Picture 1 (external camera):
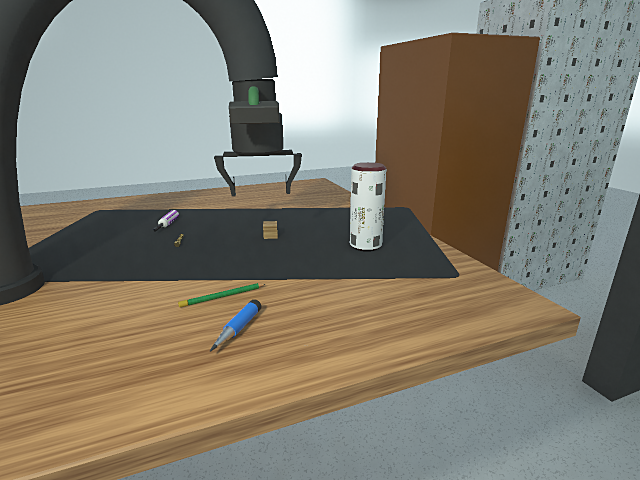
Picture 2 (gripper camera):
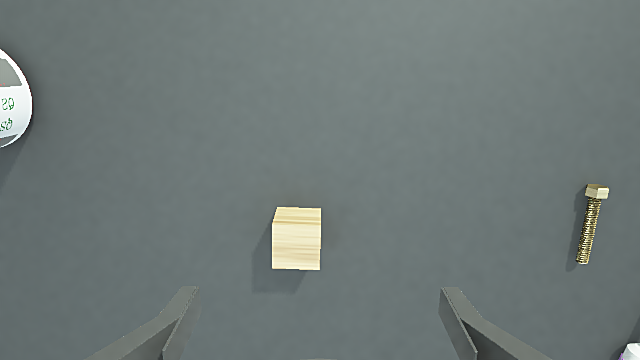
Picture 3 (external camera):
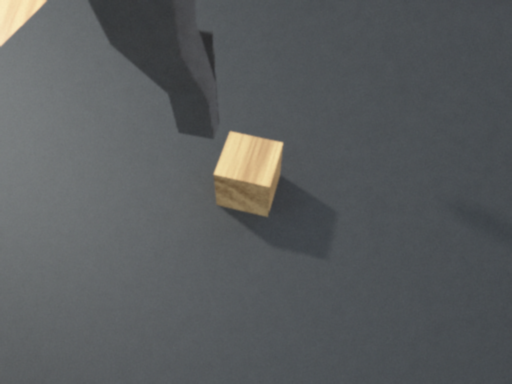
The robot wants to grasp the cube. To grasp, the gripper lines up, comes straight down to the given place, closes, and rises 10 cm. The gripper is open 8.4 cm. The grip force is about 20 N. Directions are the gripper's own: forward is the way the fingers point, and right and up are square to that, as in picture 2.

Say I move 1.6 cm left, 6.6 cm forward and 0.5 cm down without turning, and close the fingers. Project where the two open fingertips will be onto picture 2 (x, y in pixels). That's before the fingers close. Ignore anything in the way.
(207, 233) and (370, 234)

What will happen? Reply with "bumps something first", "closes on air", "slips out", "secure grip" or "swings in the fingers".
secure grip

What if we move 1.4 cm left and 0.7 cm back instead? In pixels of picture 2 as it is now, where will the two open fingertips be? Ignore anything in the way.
(153, 309) and (404, 310)

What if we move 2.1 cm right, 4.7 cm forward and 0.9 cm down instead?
(275, 259) and (453, 260)

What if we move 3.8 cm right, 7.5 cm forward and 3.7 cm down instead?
(313, 279) and (463, 280)

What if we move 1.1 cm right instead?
(232, 299) and (471, 300)
